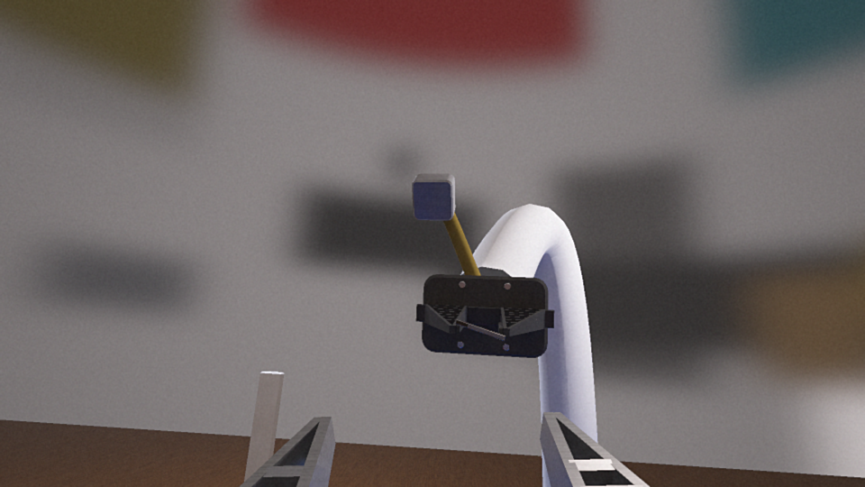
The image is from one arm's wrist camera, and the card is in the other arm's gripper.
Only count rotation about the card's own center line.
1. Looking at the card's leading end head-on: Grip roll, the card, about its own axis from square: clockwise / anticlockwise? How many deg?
clockwise, 16°
